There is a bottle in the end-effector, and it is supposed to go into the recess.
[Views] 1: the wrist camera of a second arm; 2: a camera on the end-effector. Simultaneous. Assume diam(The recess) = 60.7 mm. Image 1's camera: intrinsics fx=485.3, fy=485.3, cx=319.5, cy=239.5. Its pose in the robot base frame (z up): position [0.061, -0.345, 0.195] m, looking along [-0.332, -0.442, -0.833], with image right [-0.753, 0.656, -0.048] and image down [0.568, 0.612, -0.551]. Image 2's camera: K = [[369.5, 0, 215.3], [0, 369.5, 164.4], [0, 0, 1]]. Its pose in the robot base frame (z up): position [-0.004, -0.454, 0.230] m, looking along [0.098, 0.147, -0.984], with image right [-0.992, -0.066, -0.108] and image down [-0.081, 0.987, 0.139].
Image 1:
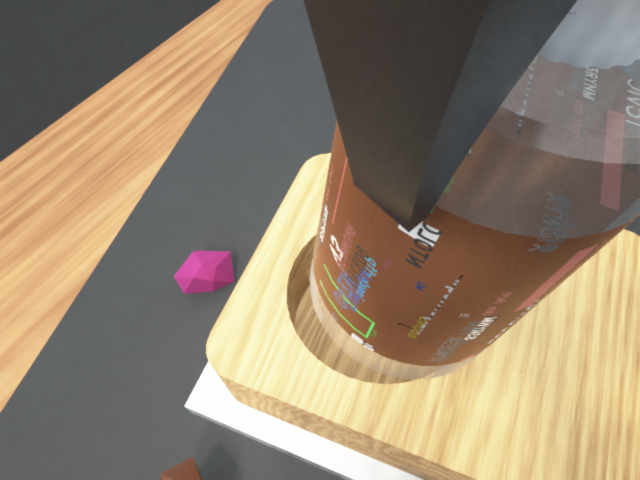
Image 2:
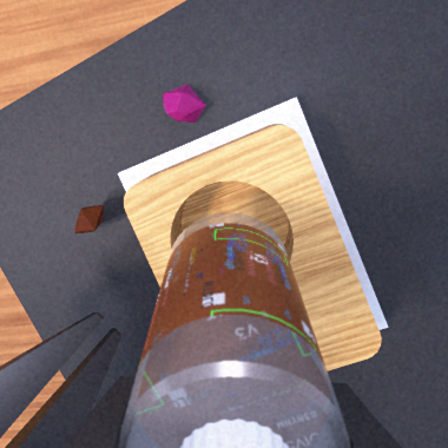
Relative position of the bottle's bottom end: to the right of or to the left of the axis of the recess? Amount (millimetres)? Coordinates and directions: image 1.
Right, 6.4 mm
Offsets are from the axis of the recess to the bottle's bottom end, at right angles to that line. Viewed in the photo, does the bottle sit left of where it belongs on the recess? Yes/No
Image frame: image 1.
No
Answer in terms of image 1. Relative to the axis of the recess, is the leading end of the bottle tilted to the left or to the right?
Left
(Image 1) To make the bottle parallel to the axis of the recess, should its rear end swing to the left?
Yes
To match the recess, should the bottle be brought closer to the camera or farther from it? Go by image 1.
Farther
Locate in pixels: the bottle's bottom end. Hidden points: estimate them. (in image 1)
[402, 287]
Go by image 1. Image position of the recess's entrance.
[380, 289]
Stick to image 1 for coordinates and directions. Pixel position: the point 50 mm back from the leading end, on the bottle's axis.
[462, 178]
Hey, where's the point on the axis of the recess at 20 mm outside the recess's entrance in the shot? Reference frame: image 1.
[384, 256]
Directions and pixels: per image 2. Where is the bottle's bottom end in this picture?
[228, 266]
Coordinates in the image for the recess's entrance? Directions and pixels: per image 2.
[230, 241]
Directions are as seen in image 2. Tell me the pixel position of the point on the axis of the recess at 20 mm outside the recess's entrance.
[227, 257]
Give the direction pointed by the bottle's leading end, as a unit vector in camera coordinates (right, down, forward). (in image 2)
[0.02, -0.26, 0.97]
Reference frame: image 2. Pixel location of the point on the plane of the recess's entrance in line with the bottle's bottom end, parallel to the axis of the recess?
[230, 256]
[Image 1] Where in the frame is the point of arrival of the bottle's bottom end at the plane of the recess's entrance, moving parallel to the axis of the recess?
[399, 305]
